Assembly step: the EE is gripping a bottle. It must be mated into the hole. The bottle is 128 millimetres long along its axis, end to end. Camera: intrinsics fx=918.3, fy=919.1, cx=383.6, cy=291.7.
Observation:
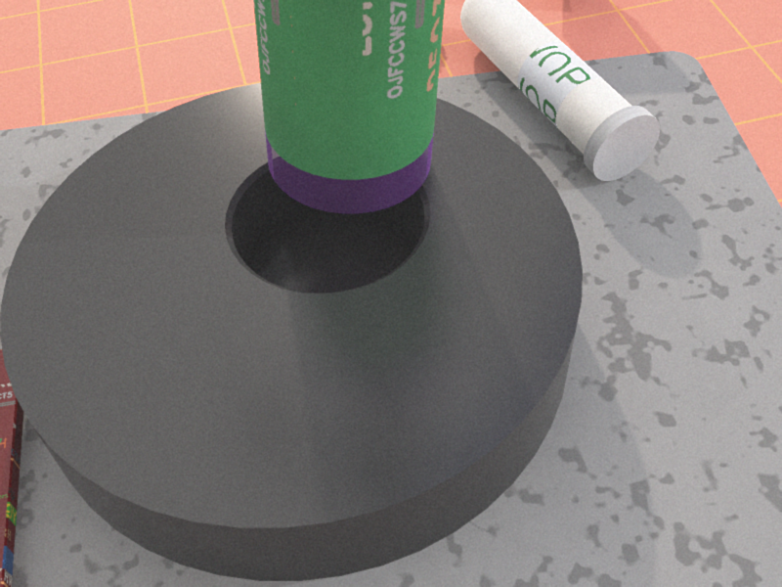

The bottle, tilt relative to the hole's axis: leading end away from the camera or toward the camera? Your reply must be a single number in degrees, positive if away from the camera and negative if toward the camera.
-1
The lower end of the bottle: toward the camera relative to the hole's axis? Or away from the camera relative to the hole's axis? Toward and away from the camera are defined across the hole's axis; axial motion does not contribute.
away
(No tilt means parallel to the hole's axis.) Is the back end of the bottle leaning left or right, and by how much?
Right, 4°
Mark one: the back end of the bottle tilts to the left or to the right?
right
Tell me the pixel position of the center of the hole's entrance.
(327, 213)
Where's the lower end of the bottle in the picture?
(349, 160)
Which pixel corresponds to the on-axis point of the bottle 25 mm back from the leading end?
(349, 104)
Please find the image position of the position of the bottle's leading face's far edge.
(343, 113)
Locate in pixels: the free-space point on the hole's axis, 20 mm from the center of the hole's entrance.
(321, 171)
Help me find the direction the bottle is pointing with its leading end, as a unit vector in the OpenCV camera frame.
[-0.03, 0.65, 0.76]
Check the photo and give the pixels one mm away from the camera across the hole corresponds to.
2.1
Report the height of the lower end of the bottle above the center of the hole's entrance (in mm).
4.4
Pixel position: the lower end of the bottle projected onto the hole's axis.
(326, 204)
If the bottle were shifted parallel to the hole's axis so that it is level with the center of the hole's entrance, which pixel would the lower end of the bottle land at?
(350, 169)
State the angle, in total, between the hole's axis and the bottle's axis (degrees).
5
